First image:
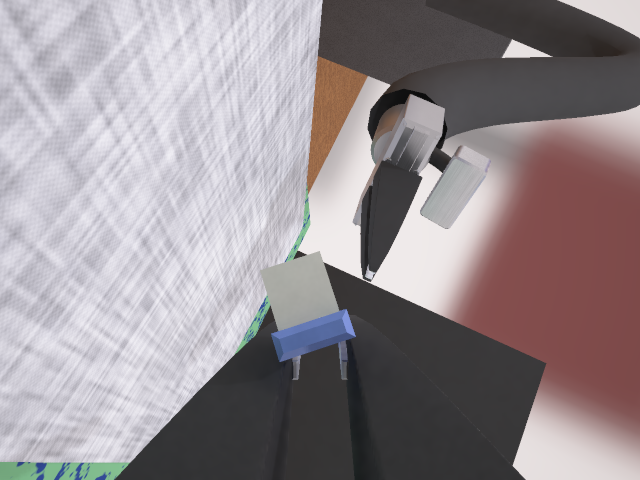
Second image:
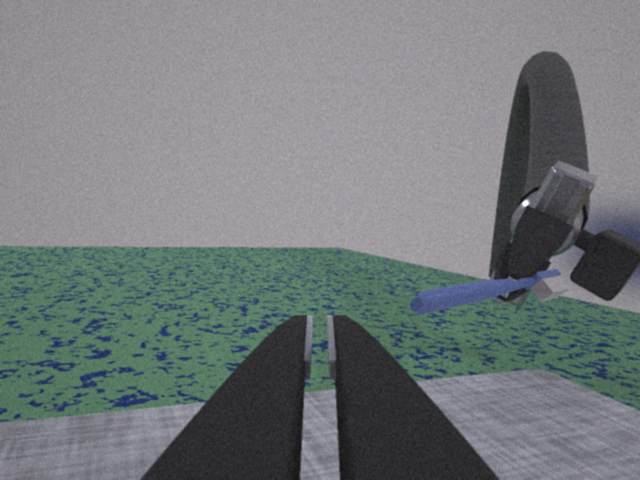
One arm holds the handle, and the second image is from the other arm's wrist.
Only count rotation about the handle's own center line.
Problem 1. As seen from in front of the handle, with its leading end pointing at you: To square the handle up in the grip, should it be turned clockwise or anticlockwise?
anticlockwise

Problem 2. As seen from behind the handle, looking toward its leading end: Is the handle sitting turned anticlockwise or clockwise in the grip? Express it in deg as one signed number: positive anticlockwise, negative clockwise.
18

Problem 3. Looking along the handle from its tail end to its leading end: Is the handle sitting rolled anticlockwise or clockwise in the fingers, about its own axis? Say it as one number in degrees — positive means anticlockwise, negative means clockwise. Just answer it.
18

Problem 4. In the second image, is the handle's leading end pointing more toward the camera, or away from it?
toward
